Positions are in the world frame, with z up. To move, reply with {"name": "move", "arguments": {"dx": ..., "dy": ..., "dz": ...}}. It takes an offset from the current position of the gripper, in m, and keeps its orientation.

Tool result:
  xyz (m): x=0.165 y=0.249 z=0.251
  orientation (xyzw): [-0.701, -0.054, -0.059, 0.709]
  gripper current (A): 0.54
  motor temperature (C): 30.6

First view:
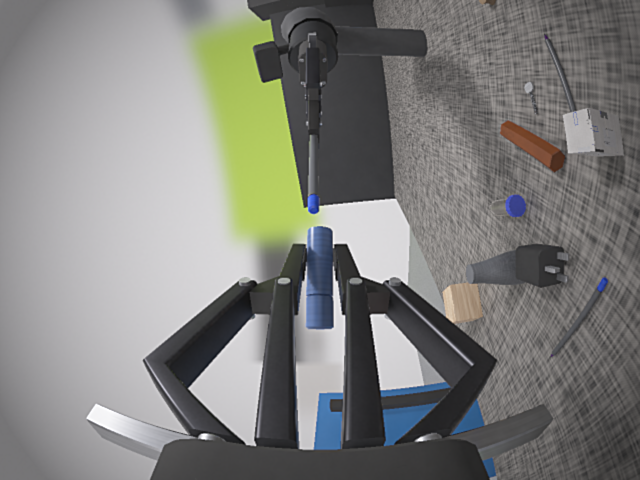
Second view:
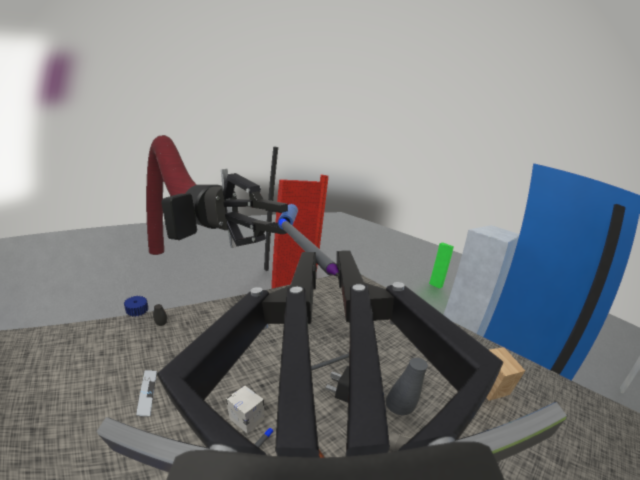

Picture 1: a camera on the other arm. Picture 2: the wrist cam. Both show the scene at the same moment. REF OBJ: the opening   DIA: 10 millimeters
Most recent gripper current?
0.54 A
